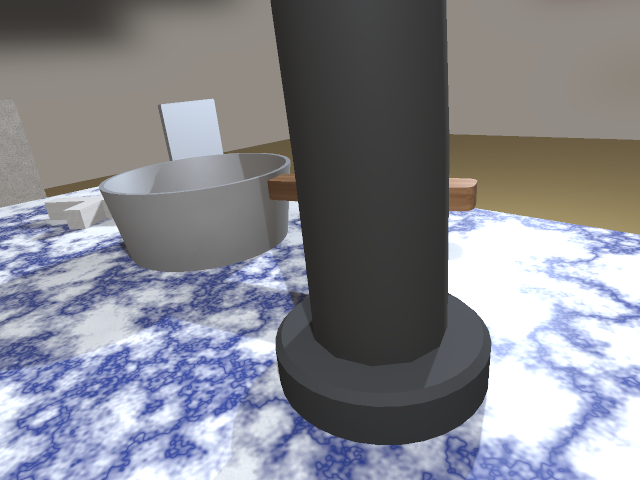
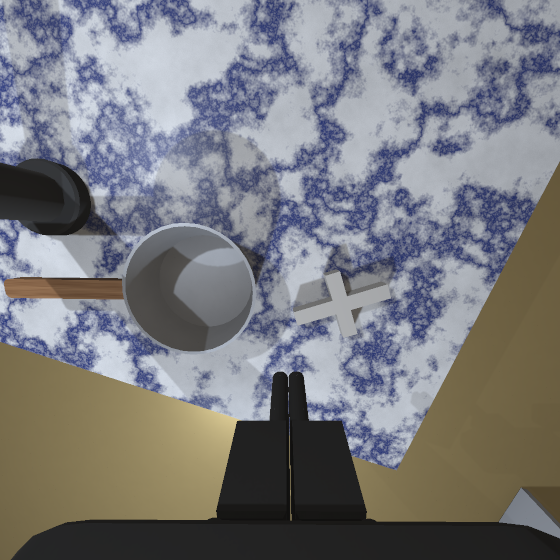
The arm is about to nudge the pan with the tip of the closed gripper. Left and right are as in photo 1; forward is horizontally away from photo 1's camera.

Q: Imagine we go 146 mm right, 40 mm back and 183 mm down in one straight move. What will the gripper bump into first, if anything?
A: The pan
